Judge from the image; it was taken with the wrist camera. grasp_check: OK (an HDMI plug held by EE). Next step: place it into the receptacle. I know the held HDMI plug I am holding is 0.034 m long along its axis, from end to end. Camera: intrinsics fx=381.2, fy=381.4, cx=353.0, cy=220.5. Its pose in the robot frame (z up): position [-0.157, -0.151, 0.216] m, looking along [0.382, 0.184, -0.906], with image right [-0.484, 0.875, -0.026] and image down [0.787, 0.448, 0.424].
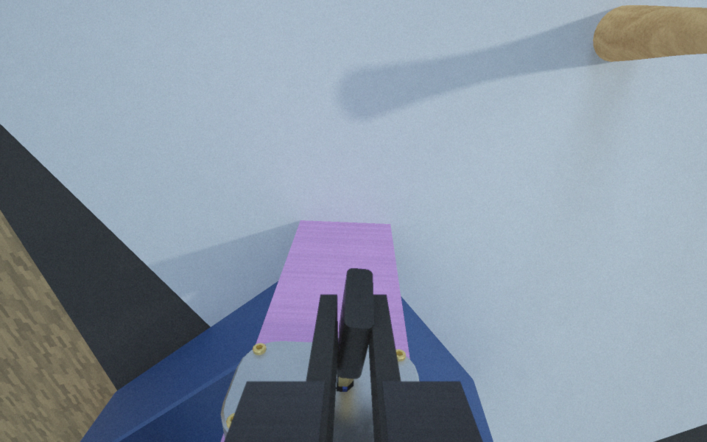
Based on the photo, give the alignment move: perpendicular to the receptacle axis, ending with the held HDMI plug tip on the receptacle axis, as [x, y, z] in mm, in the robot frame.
[0.1, -0.1, 0.2]
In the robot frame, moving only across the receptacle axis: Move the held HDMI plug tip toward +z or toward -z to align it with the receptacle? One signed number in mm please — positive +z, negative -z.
0.2
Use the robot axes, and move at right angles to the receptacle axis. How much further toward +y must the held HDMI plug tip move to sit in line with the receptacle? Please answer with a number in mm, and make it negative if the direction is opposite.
-0.1
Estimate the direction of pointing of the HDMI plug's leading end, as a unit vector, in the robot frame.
[0.89, 0.36, -0.28]
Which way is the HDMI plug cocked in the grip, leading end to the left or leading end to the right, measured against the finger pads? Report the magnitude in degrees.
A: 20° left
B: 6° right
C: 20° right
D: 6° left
D
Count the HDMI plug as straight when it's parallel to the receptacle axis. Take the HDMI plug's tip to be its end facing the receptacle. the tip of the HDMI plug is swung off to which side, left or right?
left
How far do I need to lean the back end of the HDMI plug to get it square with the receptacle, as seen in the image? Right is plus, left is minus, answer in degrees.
-4°
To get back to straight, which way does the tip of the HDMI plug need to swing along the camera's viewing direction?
Toward the camera
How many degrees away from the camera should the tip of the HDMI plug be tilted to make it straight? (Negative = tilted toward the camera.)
-16°
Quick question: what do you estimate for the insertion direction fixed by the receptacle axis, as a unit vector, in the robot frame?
[0.89, 0.45, 0.00]
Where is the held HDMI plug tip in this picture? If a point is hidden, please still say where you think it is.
(346, 364)
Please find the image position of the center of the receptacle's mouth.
(345, 372)
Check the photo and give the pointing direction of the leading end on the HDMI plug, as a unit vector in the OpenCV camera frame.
[-0.11, 0.75, 0.66]
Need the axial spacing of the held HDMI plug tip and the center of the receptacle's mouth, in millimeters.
3.0 mm
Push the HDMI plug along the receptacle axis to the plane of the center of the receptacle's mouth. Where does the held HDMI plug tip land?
(346, 371)
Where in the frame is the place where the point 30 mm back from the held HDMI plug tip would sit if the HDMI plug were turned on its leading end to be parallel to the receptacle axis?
(349, 282)
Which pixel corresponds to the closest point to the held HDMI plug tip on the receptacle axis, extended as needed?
(346, 365)
